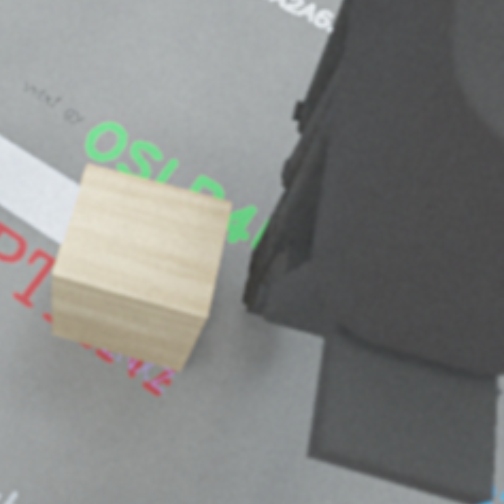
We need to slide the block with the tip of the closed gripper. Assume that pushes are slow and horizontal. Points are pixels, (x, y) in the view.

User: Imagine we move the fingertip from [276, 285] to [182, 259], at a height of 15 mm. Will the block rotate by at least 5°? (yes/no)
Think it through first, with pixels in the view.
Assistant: In the view, it goes mostly left.
The center of mass is at [136, 272]. Projected to the push's height, it's at [133, 282].
The push's line passes above the center of mass.
Pushing left, above the center of mass, turns it counterclockwise.
Answer: yes
